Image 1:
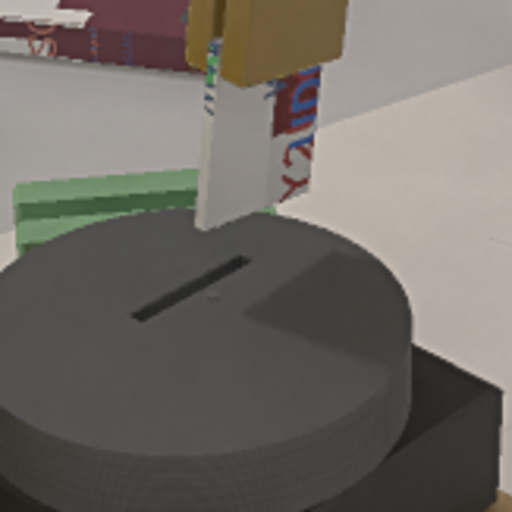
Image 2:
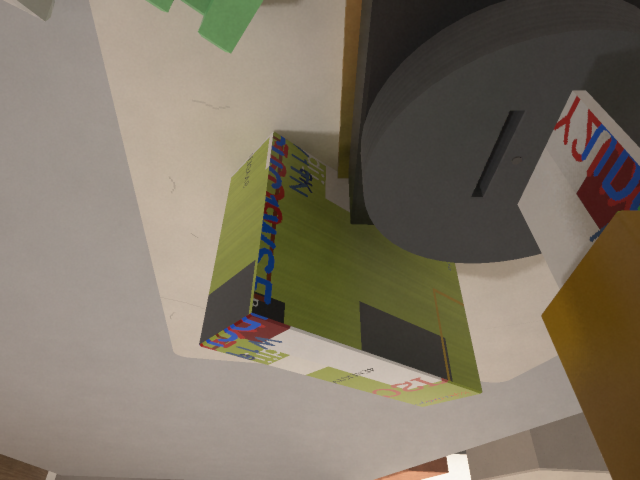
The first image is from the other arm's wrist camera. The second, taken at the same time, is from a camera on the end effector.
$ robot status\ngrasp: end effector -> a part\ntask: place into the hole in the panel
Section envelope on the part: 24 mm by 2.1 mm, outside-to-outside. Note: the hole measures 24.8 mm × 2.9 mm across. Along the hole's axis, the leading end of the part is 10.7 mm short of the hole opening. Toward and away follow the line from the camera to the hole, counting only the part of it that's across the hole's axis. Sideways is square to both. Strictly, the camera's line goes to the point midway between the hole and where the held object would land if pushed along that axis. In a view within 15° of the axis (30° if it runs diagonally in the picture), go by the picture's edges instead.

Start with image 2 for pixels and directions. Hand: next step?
Swing the part's back end 5 degrees left and 6 degrees away from the camera, pivoting on its leading end. Move the part 9 mm left and 8 mm away from the camera. Then guide it straight in.
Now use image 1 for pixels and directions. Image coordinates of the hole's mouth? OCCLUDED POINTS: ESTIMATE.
[192, 286]
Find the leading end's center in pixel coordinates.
[253, 209]
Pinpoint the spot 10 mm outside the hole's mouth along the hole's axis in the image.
[190, 234]
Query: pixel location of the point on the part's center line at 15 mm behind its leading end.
[260, 125]
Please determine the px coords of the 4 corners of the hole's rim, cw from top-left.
[129, 314], [240, 253], [253, 260], [141, 321]
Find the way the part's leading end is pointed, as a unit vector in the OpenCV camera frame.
[-0.12, 0.90, 0.42]
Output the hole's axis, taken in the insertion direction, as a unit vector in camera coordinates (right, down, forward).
[-0.02, 0.86, 0.50]
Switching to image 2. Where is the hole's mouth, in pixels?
[495, 159]
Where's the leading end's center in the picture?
[547, 153]
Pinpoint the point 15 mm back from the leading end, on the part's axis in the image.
[584, 210]
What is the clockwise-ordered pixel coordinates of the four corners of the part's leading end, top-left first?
[571, 89], [585, 89], [527, 203], [517, 203]
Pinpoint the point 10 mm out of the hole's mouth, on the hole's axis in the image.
[507, 193]
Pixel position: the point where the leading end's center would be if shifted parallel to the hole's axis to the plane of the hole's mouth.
[529, 115]
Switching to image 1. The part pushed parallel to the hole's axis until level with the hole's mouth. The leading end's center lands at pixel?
[254, 265]
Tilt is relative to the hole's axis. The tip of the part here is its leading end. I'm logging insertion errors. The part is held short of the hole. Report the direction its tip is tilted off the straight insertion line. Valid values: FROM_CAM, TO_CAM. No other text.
TO_CAM
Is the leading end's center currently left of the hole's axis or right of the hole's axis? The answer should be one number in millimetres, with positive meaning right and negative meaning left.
10
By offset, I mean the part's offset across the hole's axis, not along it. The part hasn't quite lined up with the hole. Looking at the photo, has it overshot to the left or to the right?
It has overshot to the right.
